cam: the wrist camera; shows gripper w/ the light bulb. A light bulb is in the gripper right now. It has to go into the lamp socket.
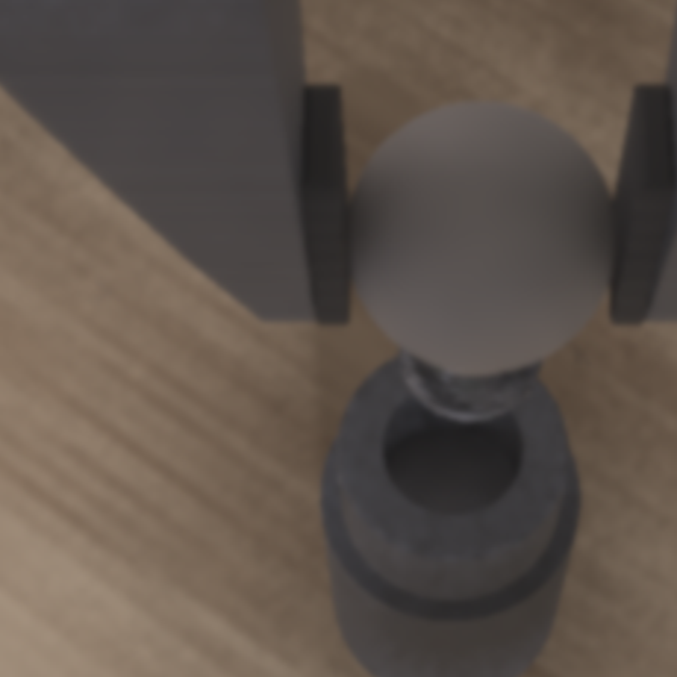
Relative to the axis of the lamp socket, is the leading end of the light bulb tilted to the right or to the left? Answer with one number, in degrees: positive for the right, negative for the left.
0

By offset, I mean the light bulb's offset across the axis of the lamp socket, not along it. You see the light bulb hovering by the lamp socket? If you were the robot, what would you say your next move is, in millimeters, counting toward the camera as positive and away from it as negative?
+2.7 mm

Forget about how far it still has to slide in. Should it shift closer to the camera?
Yes

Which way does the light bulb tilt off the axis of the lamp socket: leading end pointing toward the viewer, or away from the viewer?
Away

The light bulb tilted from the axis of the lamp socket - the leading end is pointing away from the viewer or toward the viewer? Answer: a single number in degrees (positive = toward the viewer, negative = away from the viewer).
-2

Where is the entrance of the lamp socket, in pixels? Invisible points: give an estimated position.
(453, 447)

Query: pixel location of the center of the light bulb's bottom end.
(470, 356)

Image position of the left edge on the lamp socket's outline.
(382, 443)

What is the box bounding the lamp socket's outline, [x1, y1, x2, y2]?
[382, 382, 523, 515]

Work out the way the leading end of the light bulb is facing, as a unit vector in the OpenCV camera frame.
[-0.01, 0.37, 0.93]

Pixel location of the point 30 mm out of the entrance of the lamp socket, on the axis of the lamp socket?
(460, 313)

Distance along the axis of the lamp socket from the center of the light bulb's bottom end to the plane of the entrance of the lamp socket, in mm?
15.0 mm

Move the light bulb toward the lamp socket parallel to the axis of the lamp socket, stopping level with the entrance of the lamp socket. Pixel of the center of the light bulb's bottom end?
(466, 419)
